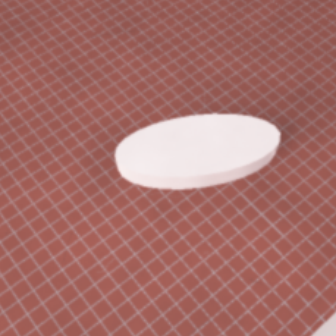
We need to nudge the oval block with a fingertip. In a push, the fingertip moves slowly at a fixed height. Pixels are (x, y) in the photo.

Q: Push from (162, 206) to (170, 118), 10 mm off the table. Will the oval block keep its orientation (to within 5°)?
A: No
